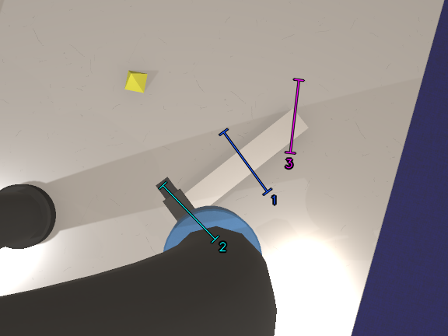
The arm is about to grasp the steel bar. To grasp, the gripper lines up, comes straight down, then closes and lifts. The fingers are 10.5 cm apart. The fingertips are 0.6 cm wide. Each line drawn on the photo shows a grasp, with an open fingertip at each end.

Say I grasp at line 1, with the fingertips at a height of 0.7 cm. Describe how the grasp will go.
It's held firmly, and lifts cleanly.
